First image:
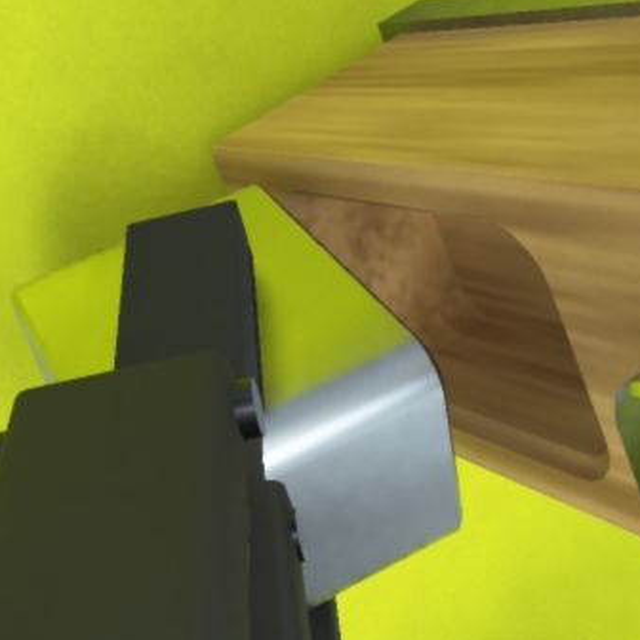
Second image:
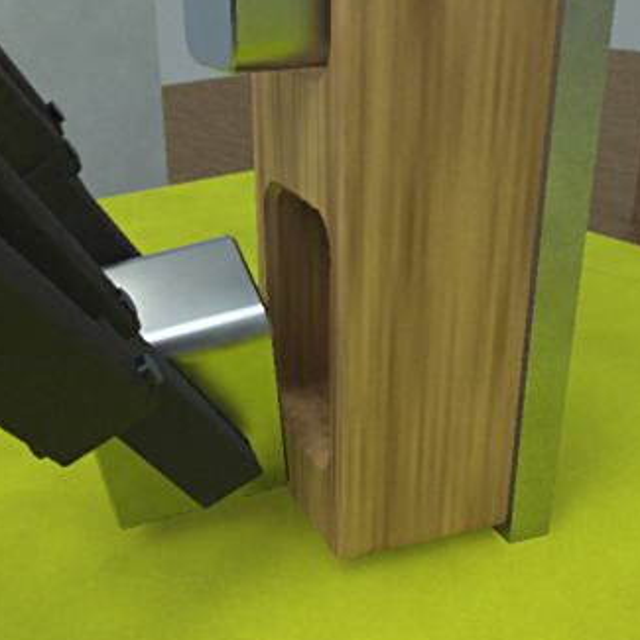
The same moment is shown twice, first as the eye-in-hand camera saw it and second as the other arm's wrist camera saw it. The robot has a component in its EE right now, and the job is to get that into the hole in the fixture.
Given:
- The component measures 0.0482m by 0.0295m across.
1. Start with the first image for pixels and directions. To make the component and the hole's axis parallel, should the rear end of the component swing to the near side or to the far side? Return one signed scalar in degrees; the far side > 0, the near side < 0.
-5
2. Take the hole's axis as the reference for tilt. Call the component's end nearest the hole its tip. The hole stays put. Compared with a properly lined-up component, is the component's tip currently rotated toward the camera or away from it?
The tip is rotated 5° toward the camera.
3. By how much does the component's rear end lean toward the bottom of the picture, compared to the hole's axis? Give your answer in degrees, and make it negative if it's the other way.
-9
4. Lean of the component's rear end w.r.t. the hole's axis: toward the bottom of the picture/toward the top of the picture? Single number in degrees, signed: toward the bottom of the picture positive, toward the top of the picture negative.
-9
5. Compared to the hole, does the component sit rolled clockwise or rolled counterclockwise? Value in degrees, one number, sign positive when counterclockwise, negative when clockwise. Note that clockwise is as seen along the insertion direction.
-18
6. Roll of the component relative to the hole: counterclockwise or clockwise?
clockwise
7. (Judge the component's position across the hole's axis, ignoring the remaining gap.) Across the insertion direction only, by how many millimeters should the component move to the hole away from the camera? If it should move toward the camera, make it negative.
-6 mm
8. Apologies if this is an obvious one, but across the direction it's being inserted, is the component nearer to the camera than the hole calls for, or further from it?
further
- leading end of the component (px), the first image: [352, 345]
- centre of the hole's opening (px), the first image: [428, 324]
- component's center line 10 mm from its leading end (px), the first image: [282, 379]
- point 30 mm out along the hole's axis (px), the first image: [232, 461]
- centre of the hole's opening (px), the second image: [295, 325]
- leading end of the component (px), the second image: [261, 363]
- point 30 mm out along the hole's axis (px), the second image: [145, 349]
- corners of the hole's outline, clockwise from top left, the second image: [266, 184], [325, 223], [325, 469], [272, 403]
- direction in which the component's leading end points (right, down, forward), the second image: [0.96, -0.26, 0.07]
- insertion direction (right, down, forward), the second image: [0.96, -0.17, 0.22]
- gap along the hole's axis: 7 mm
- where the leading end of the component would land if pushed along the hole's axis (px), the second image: [296, 357]
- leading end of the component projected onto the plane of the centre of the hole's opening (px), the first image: [396, 315]
